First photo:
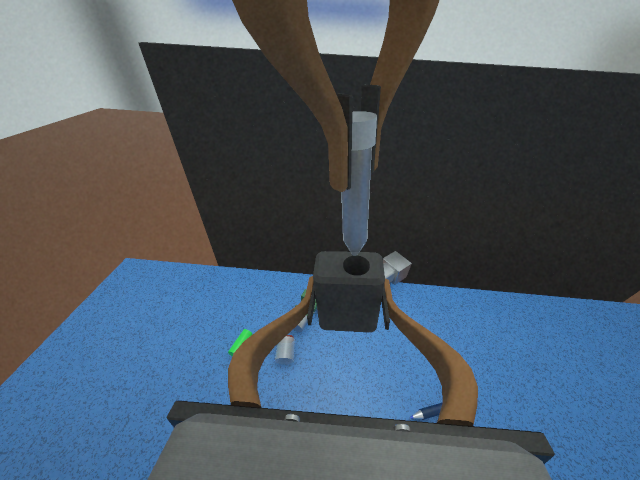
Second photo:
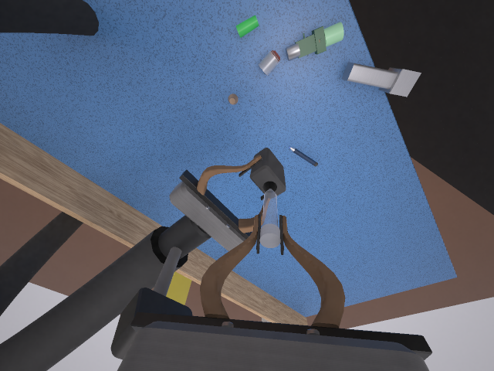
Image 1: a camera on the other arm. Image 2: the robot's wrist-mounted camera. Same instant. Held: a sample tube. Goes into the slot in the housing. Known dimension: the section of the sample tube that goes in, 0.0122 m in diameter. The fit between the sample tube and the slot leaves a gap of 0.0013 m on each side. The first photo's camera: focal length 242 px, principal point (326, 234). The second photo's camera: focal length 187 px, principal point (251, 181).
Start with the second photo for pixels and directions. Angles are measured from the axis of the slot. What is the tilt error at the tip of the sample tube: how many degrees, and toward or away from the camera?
2° away from the camera
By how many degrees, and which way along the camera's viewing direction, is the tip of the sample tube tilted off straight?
2° away from the camera
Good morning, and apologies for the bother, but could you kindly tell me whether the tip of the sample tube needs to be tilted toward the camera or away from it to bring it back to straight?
Toward
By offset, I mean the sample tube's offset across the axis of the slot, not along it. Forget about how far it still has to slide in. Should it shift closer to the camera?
No
